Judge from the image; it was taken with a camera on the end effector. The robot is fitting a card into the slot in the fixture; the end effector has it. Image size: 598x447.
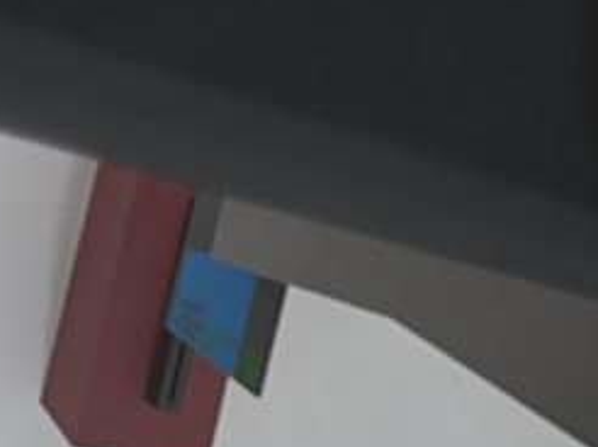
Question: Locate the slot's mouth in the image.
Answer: x=192, y=304

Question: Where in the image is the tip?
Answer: x=191, y=223

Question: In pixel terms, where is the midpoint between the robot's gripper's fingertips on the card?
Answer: x=247, y=219

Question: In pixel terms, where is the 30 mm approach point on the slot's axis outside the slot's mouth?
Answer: x=241, y=321

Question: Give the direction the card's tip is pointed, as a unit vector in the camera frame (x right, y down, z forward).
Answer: [-0.09, 0.04, 0.99]

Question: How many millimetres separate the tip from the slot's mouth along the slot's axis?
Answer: 10.3 mm

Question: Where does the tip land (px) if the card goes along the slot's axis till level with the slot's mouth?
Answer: x=176, y=222

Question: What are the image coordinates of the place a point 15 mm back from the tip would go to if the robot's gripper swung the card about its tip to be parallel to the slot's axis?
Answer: x=214, y=225

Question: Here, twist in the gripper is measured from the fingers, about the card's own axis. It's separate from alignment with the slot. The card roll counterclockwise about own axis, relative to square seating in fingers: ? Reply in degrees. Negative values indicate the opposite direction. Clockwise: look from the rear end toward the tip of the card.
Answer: -1

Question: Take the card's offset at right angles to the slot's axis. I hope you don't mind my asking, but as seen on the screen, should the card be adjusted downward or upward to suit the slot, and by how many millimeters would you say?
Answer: Downward, 21.0 mm

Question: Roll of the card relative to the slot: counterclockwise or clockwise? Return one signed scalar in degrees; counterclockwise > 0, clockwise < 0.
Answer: -1

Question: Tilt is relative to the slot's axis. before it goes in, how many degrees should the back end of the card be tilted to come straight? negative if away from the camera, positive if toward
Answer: -11°

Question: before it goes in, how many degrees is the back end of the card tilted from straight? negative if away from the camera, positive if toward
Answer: +11°

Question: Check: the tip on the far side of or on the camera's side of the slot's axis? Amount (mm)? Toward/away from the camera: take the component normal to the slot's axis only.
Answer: 9.4 mm to the camera's side

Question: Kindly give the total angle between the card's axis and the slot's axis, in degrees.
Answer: 11
